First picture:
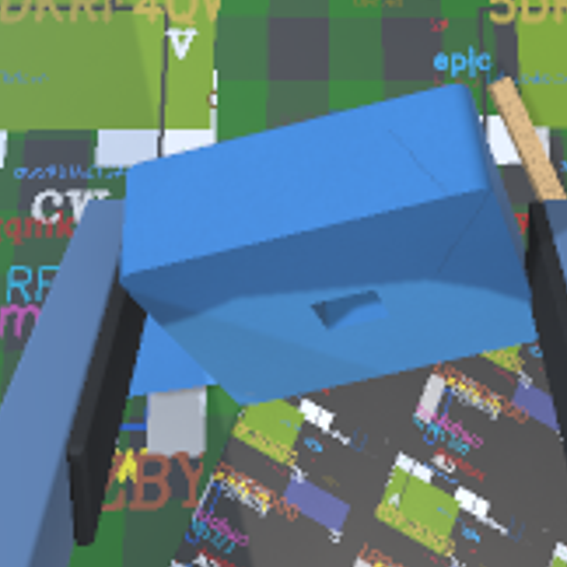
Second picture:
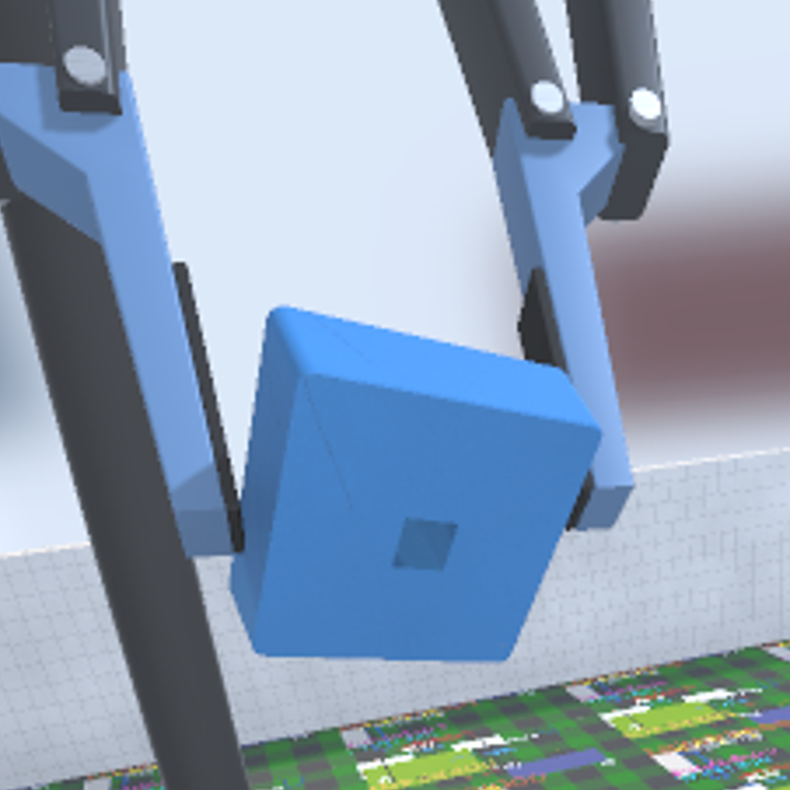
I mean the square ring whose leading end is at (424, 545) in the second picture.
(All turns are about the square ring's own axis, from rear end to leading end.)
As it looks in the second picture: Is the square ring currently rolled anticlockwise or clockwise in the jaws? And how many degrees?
15.6 deg clockwise
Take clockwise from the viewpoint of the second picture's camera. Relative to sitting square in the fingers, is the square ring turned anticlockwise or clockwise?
Clockwise
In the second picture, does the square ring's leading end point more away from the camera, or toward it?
Toward
